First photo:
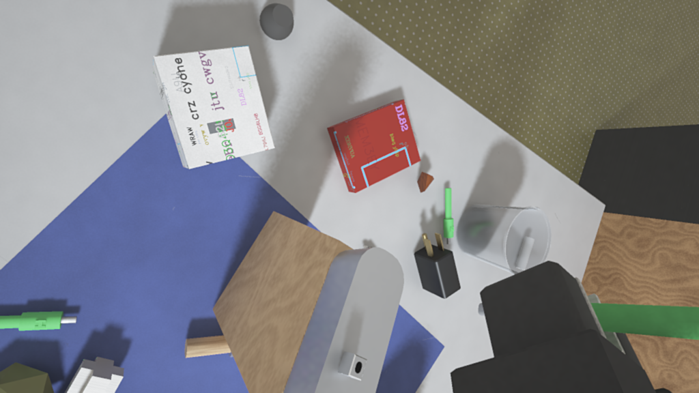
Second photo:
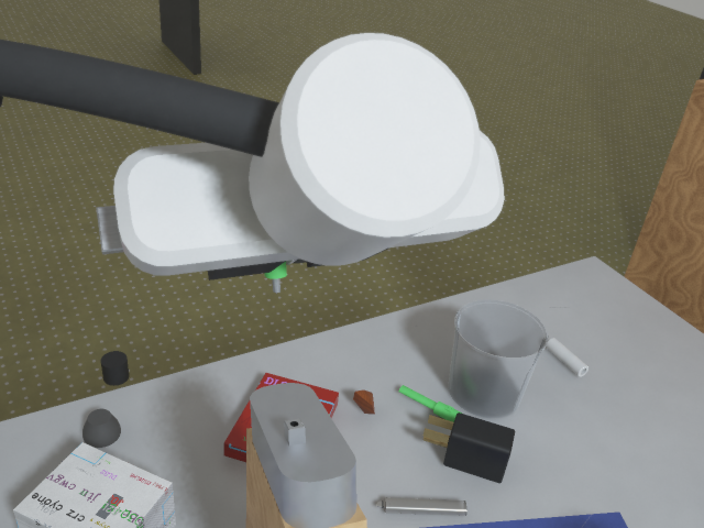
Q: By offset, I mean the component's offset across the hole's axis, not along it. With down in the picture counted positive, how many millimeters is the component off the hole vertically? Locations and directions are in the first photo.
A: -26.0 mm
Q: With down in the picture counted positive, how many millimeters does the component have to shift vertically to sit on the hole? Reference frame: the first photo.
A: 26.0 mm
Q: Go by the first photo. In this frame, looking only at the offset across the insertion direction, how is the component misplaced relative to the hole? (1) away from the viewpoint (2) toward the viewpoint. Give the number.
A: 1
